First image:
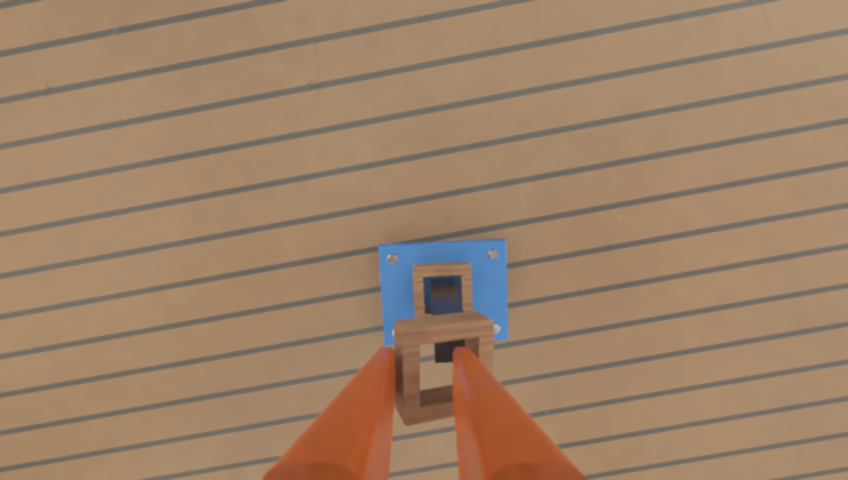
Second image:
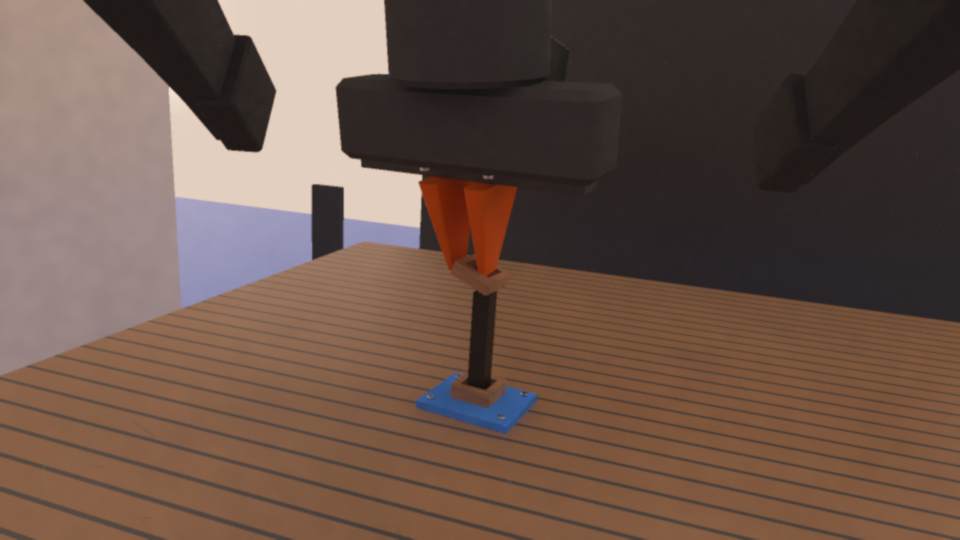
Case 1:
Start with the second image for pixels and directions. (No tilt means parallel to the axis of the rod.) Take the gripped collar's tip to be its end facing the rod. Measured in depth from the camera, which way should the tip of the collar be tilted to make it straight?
Toward the camera
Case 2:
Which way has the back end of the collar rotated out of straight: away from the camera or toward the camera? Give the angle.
Toward the camera, 9°
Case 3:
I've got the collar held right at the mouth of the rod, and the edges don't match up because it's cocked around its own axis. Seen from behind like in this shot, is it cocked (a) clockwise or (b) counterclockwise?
a
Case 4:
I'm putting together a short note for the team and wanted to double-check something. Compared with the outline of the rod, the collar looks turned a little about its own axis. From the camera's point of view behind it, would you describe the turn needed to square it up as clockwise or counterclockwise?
Counterclockwise
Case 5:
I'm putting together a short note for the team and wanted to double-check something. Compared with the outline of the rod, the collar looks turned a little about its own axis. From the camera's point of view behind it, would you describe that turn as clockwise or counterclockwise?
Clockwise
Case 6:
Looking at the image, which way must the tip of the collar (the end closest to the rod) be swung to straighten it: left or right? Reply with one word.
right
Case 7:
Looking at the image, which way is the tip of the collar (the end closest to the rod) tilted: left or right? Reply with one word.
left
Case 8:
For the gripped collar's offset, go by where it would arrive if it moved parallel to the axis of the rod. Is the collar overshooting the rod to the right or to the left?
left
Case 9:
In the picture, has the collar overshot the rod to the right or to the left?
It has overshot to the left.
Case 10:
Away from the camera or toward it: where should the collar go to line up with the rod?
Toward it
